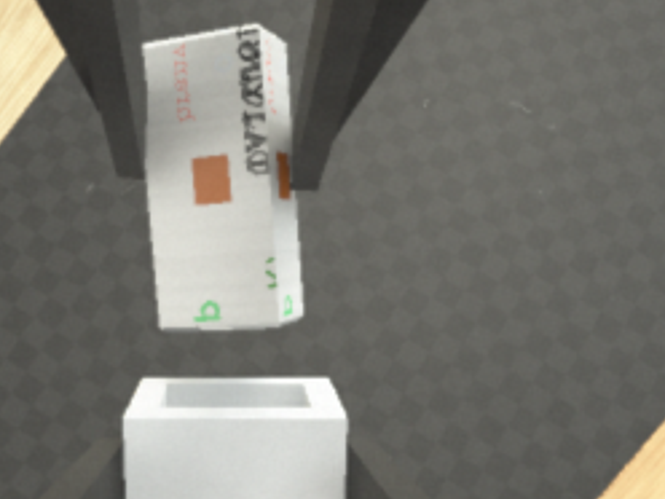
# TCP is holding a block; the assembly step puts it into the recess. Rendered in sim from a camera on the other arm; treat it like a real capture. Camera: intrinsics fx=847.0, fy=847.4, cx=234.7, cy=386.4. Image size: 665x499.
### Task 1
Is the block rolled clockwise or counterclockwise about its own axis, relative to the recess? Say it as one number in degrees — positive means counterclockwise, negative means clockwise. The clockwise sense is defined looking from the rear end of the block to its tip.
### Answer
-21
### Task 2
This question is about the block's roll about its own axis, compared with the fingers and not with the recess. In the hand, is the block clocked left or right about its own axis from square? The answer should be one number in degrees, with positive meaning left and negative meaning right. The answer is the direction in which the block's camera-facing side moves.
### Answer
21
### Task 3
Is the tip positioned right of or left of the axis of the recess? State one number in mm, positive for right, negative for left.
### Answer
-0.4
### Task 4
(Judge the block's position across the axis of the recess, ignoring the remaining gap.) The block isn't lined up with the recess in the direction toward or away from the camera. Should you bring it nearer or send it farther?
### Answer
Nearer
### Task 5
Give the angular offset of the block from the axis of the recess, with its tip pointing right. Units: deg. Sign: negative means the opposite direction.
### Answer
4
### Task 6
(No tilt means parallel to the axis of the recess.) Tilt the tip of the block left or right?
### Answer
Left
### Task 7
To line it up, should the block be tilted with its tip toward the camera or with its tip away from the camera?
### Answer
Tilt it 4° with its tip away from the camera.
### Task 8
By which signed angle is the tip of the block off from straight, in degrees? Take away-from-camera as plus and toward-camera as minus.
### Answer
-4°
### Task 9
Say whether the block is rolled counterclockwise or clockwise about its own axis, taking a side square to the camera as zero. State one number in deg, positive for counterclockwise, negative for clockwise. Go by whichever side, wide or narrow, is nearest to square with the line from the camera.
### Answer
-22
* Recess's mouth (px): (235, 395)
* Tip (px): (233, 325)
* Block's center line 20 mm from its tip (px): (223, 206)
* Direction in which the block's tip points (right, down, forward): [0.08, 0.98, 0.16]
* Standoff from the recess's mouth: 9.5 mm
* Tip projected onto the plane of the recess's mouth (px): (233, 379)
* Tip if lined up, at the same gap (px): (235, 337)
